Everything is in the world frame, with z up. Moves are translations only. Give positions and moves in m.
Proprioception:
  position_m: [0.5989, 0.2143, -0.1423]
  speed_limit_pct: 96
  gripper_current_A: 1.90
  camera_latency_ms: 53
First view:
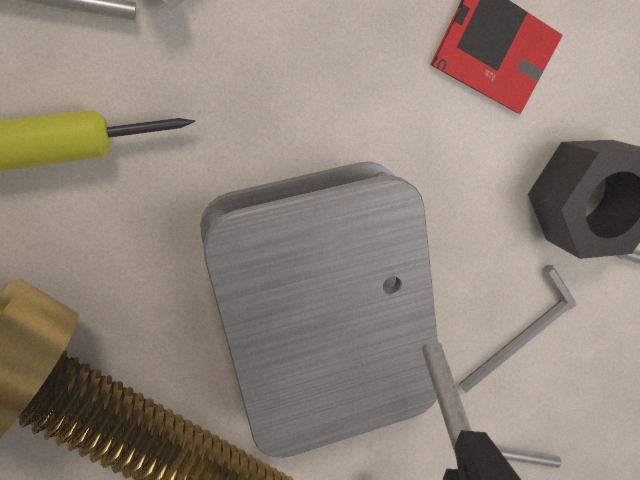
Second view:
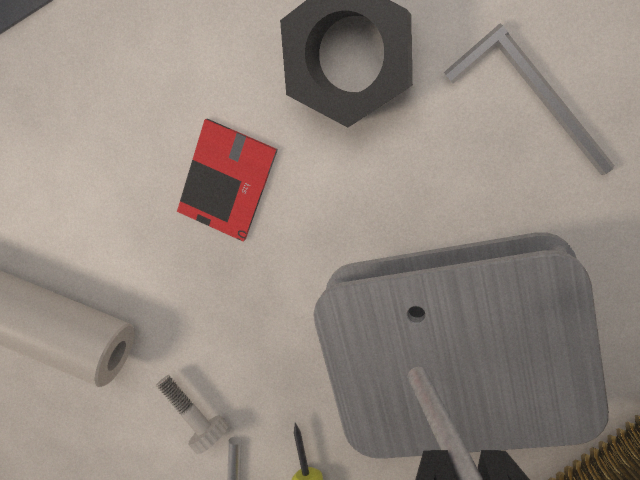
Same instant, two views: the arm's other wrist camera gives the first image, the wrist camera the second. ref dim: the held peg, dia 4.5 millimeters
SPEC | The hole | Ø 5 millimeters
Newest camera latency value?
53 ms
